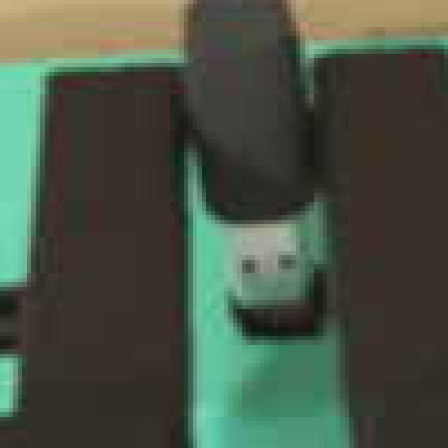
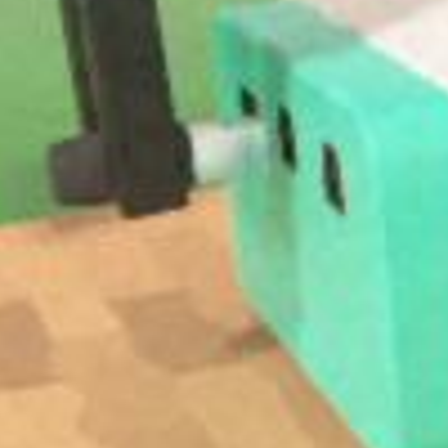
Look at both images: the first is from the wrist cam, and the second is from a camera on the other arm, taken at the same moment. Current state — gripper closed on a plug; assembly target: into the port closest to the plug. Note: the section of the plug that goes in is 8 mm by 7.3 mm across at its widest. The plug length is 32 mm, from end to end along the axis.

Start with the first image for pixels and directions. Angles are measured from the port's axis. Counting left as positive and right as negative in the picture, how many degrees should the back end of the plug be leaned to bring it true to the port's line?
-2.8°
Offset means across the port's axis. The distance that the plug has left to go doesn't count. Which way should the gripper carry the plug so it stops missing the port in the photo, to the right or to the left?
It should carry it to the right.
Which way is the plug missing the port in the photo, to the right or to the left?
It's missing it to the left.
